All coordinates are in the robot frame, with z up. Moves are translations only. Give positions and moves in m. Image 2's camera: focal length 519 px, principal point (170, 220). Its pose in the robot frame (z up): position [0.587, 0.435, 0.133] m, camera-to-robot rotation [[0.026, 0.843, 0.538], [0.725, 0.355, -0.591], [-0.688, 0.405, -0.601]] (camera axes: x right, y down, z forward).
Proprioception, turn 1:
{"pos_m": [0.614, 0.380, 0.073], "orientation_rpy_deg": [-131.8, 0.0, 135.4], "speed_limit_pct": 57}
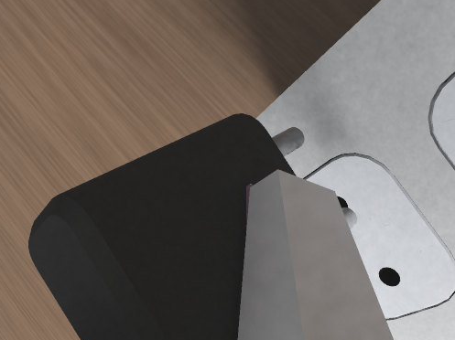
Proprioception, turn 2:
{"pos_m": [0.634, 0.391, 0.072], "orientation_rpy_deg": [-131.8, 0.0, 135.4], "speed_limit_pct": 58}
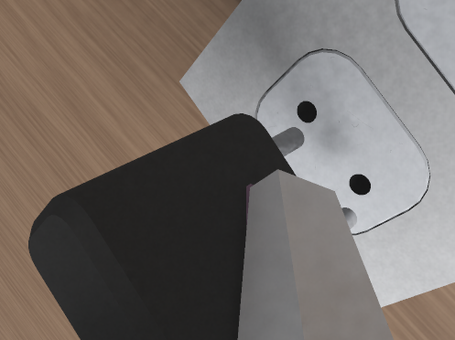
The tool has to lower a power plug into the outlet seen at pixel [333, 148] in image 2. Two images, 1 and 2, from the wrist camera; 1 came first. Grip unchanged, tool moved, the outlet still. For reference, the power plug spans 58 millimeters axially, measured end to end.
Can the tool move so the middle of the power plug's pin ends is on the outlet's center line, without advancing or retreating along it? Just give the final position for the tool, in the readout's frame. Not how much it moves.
[0.632, 0.388, 0.072]
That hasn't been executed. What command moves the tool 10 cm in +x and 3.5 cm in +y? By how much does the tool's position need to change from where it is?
[0.100, 0.035, 0.000]
